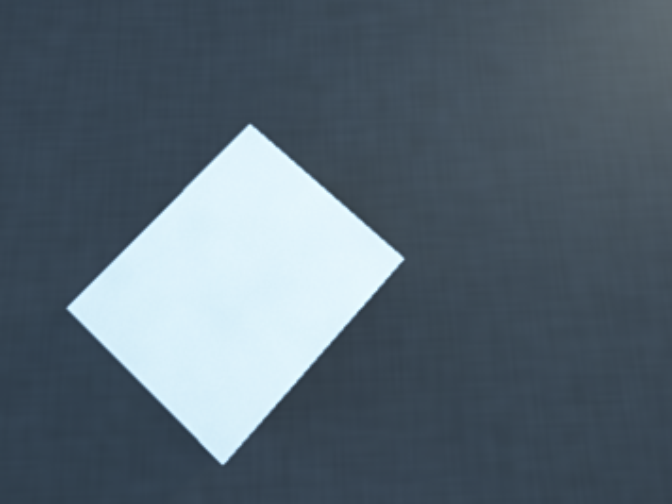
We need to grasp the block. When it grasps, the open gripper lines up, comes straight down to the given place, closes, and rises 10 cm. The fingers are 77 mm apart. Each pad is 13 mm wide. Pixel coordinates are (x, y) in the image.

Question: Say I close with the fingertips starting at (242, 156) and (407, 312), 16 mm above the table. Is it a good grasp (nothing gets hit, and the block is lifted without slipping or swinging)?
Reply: Yes.
